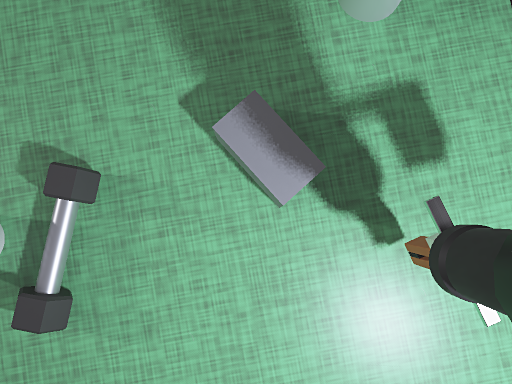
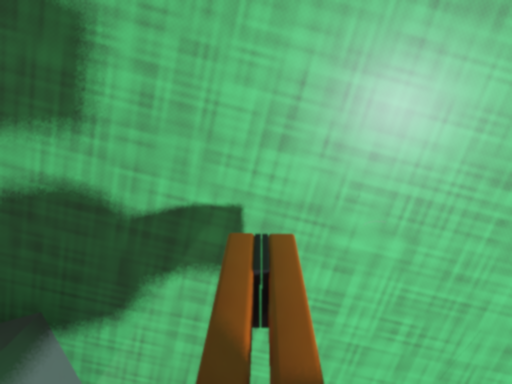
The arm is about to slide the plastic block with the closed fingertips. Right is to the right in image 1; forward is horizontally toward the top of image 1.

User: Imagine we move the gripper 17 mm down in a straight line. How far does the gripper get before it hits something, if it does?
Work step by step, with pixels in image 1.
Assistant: Path of the gripper's tip: (418, 250) to (411, 248)
Height above the table: 40 mm to 23 mm
Nothing is in the way.
Answer: All the way
